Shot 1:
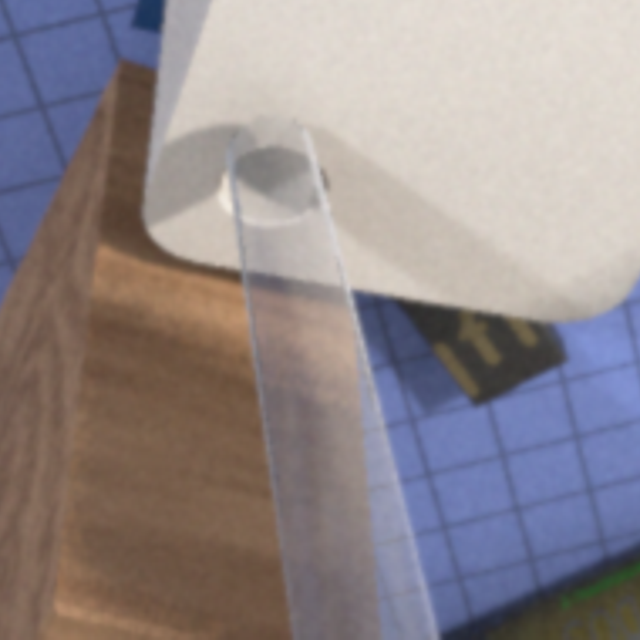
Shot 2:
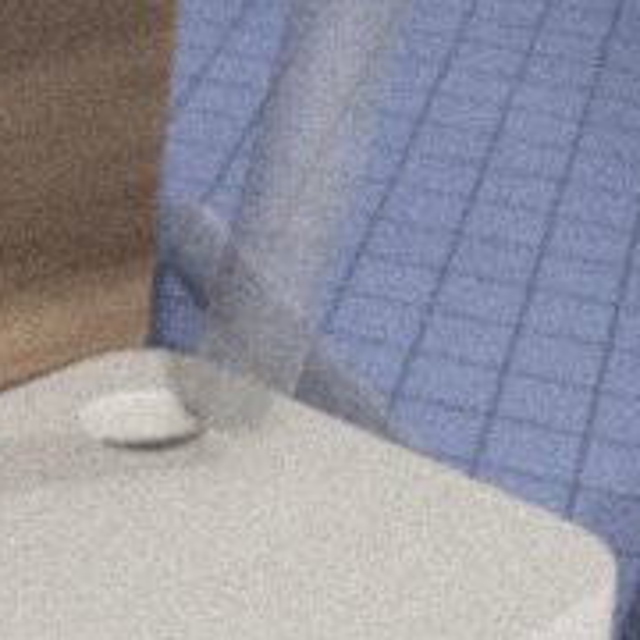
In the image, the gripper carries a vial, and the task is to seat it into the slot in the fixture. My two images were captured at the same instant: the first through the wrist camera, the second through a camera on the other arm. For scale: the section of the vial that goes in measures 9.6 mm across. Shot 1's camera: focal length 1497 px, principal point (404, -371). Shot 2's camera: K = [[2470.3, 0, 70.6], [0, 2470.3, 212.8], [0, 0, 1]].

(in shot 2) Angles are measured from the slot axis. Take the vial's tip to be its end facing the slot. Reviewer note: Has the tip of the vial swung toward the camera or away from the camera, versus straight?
The tip has swung 14° away from the camera.

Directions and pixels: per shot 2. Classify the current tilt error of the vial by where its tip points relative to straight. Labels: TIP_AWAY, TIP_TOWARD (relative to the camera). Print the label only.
TIP_AWAY

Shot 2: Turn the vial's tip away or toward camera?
toward

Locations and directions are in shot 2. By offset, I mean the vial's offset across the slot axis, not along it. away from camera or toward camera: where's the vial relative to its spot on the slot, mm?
toward camera, 4 mm

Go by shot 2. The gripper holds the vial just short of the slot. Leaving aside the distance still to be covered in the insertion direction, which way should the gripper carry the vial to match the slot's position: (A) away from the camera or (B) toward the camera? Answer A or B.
A

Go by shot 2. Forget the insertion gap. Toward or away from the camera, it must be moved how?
Away from the camera

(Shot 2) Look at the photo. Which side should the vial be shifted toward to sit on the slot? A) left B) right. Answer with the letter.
A

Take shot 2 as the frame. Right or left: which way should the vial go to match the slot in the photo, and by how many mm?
Left, 9 mm

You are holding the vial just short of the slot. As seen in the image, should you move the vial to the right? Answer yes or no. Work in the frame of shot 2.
No

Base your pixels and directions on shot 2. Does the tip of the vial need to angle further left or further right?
Further right

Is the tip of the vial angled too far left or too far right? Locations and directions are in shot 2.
Too far left

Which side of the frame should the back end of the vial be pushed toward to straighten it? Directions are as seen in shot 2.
Left
